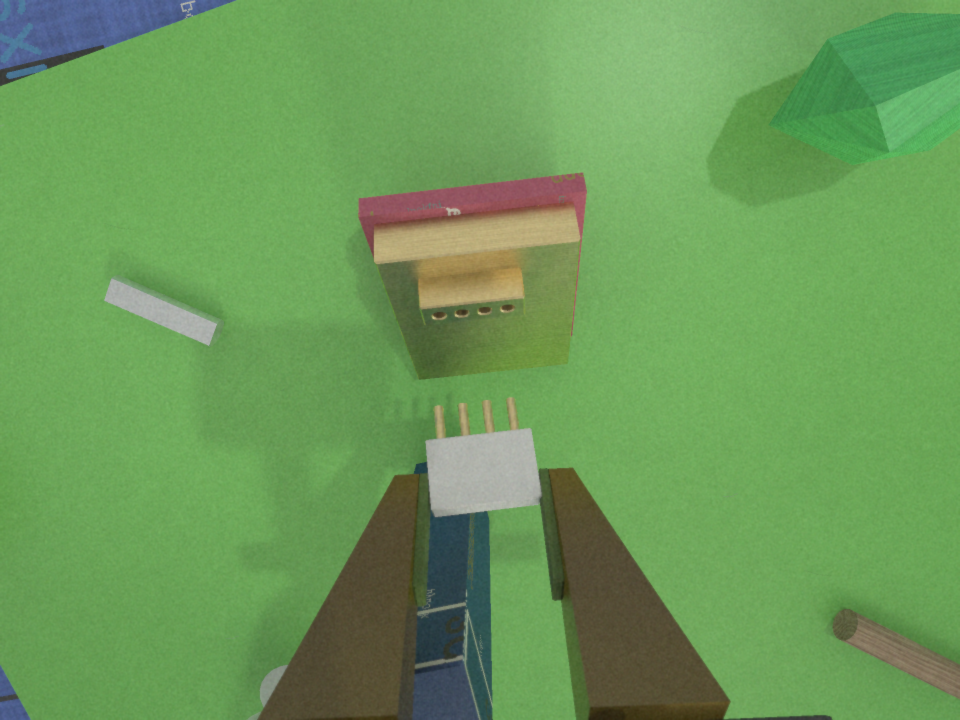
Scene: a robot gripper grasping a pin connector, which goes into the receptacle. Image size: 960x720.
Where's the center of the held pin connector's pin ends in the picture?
[474, 403]
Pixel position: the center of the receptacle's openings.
[473, 312]
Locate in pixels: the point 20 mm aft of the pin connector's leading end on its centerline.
[485, 497]
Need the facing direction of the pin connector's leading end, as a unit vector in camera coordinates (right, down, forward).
[-0.12, -0.90, 0.43]
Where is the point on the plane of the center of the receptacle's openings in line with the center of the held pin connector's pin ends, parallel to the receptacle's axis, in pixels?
[467, 317]
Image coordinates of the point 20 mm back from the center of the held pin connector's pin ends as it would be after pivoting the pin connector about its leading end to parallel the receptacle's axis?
[482, 496]
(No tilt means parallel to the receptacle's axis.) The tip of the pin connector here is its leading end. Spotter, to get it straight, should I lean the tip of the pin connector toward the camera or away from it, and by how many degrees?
Away from the camera, 2°
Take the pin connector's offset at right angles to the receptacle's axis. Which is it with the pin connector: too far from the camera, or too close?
Too far from the camera, 2.2 mm.
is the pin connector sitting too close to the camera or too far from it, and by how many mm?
too far from the camera, 2.2 mm
